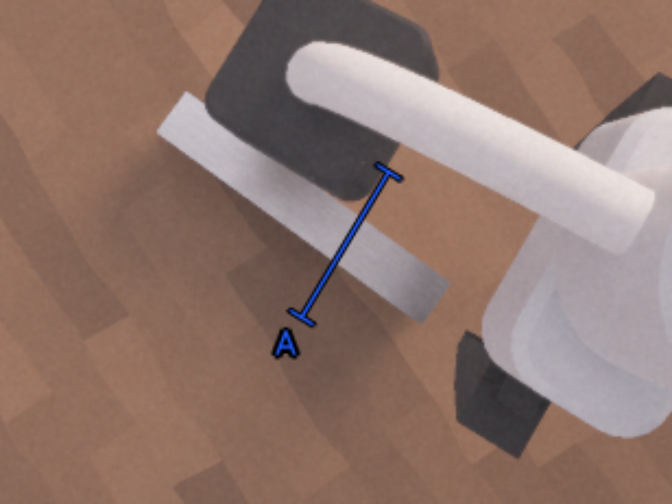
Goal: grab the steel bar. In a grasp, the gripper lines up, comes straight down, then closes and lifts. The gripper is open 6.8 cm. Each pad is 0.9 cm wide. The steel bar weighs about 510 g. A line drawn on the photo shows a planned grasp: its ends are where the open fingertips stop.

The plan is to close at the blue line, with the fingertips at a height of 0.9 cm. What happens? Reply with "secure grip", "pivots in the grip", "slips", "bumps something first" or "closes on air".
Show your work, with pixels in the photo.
Open fingertips: (301, 317) and (388, 172)
Way in: clear.
The fingers overlap it by 1.8 cm from their tips.
Width at the pads: 2.0 cm
Once gripped, the pads press on it about 5° from head-on.
Weight: about 510 g
Center of mass: (301, 207), 2.3 cm horizontally from the middle of where it's gripped
The pads can hold that.
Answer: secure grip
